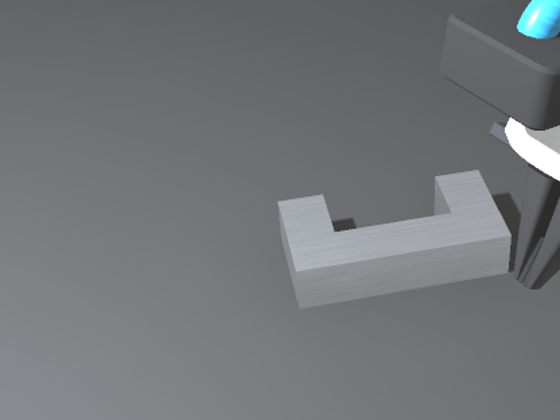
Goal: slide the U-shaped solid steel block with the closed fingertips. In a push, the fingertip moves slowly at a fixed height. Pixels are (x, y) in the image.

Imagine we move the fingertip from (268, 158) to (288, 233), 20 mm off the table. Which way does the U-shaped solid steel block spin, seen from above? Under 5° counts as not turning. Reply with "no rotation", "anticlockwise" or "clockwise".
anticlockwise
